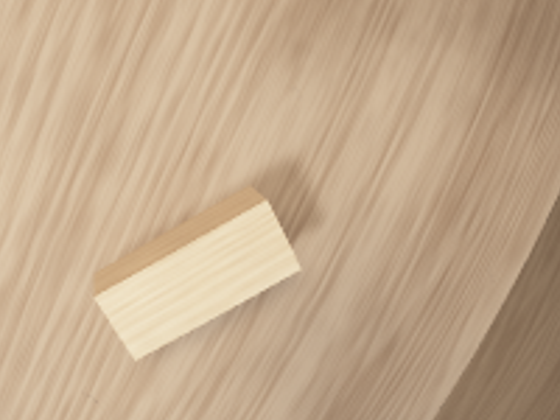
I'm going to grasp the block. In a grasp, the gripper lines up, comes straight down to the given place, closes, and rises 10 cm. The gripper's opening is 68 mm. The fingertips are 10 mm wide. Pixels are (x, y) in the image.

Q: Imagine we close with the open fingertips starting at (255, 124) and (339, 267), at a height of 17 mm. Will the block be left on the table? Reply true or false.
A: true
